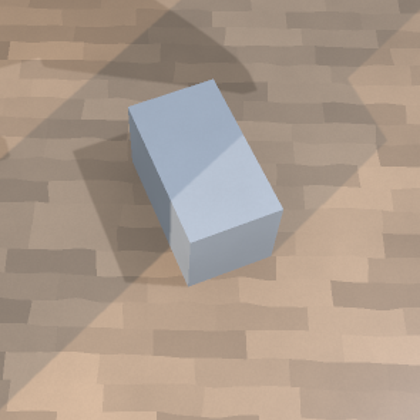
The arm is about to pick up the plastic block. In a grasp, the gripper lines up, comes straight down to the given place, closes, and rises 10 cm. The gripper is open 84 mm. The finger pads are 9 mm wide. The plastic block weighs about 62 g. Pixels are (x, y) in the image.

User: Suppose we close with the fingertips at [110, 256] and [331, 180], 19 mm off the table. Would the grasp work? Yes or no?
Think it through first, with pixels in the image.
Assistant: Way in: clear.
The fingers overlap it by 17 mm from their tips.
Width at the pads: 32 mm
Once gripped, the pads press on it head-on.
Weight: about 62 g
Center of mass: [200, 182], 17 mm horizontally from the middle of where it's gripped
The pads can hold that.
Answer: Yes
